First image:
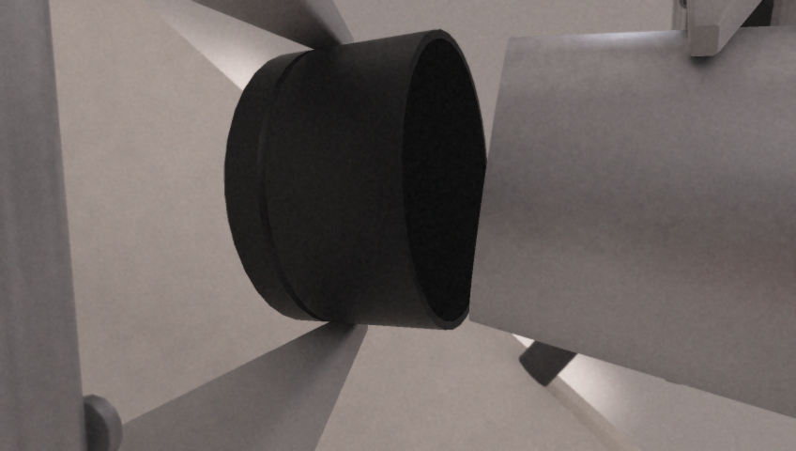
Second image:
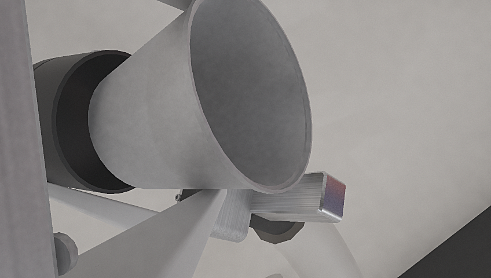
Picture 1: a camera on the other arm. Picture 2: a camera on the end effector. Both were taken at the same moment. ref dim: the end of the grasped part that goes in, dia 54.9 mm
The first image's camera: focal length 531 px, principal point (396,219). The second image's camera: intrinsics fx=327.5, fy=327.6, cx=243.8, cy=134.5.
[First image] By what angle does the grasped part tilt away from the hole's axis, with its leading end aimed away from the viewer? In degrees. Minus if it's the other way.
-11

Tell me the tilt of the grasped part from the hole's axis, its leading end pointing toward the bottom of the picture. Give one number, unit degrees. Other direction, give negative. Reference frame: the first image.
-10

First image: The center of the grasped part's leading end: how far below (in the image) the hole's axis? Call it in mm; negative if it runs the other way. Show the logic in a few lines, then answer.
Leading end at (490,182), hole at (454,181)
Gap along the axis ≈ 9.3 mm
Pushed straight in, it lands at (445,184)
Its miss has a component of 2.3 px toward the bottom of the picture
Scale that way ≈ 4.75 px/mm
Offset = 2.3 / 4.75 = 0.5 mm
So: 0.5

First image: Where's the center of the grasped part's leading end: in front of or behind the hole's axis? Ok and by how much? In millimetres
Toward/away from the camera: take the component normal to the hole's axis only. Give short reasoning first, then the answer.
The first image: leading end at (490,182), hole at (454,181)
The second image: leading end at (147,127), hole at (122,122)
Let g be the gap along the axis, d the offset away from the first image's camera, and s the offset downward in the first image
s ≈ 0.5 mm
In the first image it looks 7.1 mm out along the axis: 0.96 g + 0.29 d = 7.1
In the second image it looks 10.6 mm out along the axis: 0.65 g - 0.69 d + 0.31 s = 10.6
Solving: g = 9.3 mm, d = -6.4 mm
So: in front, 6.4 mm
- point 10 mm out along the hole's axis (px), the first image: (500,179)
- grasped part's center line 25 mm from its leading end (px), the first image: (623,199)
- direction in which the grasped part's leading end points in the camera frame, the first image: [-0.97, -0.14, 0.20]
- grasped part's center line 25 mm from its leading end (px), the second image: (186,113)
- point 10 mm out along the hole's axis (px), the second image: (138,122)
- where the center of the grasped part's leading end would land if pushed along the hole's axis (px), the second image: (132,127)
